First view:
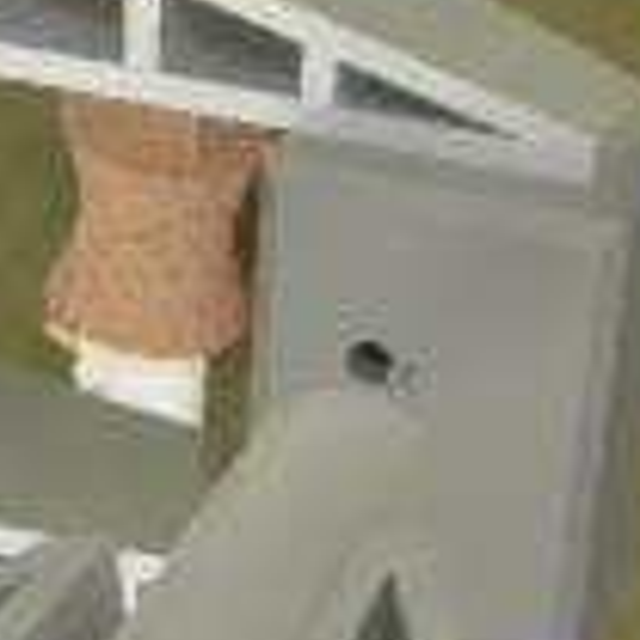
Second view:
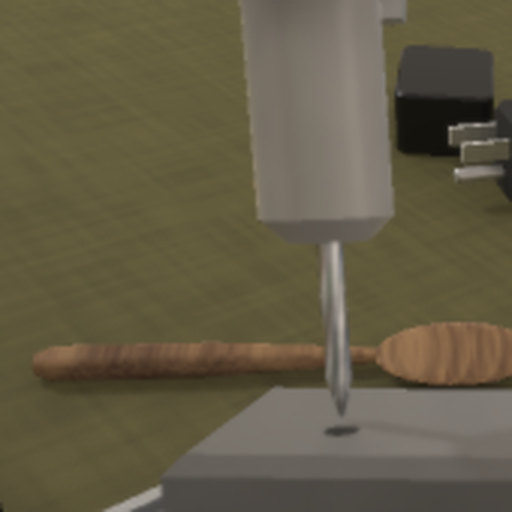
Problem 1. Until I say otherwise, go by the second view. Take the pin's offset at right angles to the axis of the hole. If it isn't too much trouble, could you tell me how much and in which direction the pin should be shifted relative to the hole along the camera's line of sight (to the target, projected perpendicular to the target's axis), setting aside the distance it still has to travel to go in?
3.1 mm toward the camera

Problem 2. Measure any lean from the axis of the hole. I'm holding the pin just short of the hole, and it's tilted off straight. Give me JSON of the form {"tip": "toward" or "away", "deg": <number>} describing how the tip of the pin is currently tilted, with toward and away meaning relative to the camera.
{"tip": "toward", "deg": 5}

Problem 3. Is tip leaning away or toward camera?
toward
